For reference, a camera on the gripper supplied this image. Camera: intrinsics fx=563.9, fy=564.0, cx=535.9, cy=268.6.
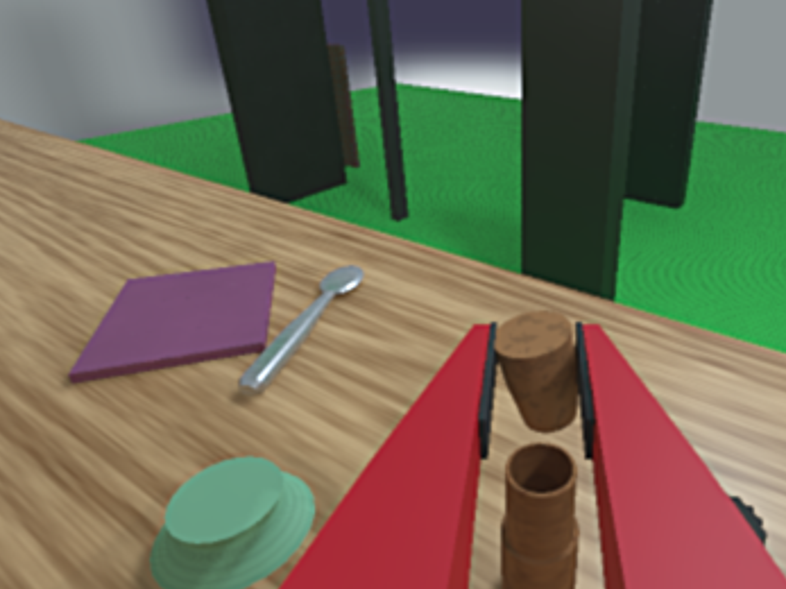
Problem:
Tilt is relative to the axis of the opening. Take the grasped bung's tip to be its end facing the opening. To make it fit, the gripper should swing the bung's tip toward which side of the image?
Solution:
Left
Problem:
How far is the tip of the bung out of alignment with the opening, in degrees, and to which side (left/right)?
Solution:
11 degrees, right
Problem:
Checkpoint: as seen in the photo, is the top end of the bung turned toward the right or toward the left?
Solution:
left
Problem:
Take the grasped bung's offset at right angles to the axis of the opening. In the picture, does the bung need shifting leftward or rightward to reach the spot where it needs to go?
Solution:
It needs shifting leftward.
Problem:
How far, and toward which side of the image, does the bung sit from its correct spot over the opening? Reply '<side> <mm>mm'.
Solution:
right 2.3mm
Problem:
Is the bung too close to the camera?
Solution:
Yes.
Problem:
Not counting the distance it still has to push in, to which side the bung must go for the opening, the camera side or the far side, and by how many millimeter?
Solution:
To the far side, 7.5 mm.
